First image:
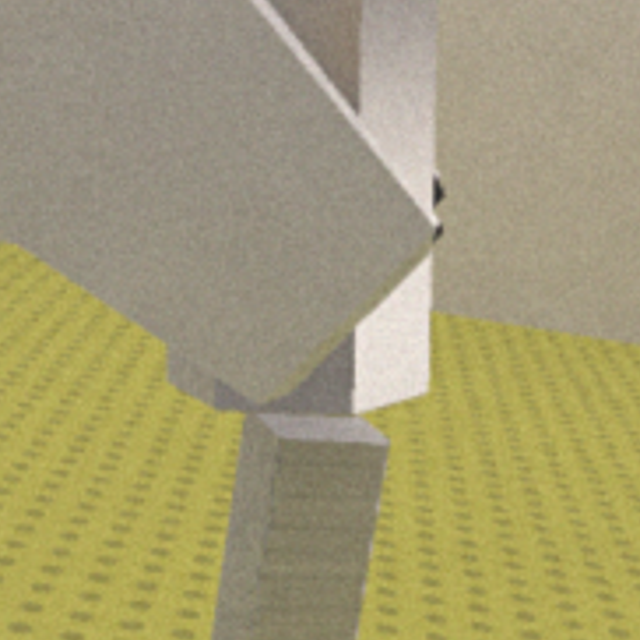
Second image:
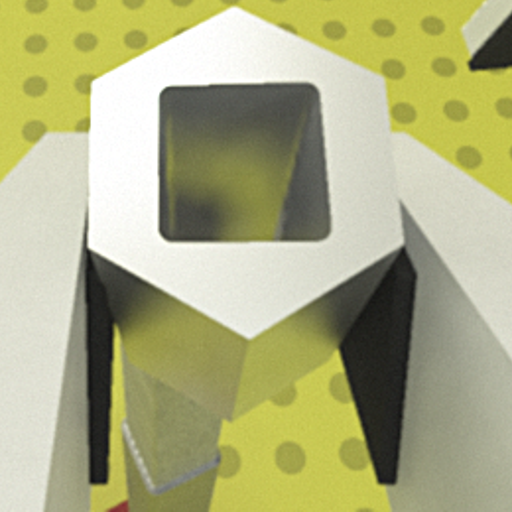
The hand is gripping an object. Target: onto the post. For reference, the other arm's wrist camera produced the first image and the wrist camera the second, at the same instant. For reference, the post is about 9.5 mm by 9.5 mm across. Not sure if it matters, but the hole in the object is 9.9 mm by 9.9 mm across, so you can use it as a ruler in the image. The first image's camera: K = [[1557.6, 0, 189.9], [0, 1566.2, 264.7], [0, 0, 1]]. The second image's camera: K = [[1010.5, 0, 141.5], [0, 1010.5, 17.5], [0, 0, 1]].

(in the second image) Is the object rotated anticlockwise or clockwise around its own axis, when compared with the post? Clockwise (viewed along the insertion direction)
Clockwise

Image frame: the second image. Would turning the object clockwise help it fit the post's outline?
No.

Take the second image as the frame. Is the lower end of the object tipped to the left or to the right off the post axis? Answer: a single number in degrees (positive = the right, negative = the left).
1

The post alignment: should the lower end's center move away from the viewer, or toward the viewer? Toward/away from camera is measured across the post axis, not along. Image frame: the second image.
Away

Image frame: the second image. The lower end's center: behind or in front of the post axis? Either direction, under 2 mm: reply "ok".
ok

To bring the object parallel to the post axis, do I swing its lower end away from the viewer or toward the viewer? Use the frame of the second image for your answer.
Toward

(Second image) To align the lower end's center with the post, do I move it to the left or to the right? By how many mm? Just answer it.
4 mm left

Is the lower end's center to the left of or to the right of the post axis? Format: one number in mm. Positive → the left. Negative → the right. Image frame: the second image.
-4
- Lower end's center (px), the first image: (295, 390)
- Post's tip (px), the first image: (316, 422)
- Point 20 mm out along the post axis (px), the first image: (356, 178)
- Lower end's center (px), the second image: (226, 303)
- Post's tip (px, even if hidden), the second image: (178, 298)
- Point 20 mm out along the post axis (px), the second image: (183, 204)
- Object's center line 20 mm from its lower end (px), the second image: (232, 242)
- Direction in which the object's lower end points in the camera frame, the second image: [0.05, 0.47, 0.88]
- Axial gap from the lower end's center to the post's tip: 3 mm
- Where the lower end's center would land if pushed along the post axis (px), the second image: (224, 317)
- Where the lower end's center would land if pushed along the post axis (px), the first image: (289, 432)

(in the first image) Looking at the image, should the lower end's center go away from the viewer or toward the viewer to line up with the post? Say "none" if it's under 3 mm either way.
Away

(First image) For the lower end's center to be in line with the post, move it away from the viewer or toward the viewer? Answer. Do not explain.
Away
